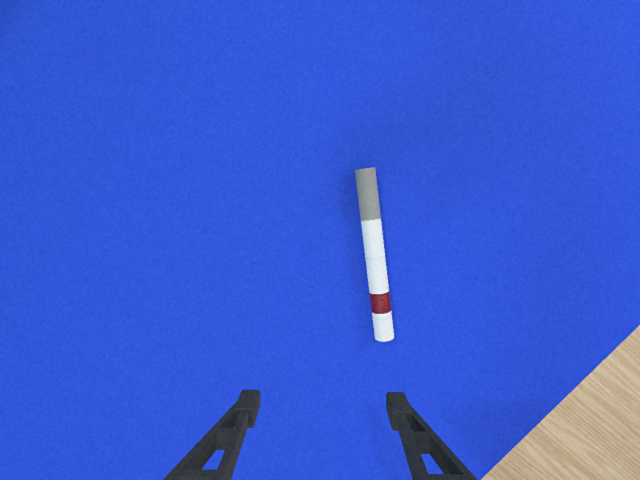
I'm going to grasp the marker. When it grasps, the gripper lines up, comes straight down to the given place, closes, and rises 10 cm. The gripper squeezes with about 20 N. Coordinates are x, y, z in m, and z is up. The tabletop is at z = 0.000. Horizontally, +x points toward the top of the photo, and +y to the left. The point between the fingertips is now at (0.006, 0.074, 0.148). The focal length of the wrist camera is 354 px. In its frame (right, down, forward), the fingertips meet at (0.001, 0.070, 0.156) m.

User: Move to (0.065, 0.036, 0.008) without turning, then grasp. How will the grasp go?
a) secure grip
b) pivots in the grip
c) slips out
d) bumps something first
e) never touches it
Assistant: a
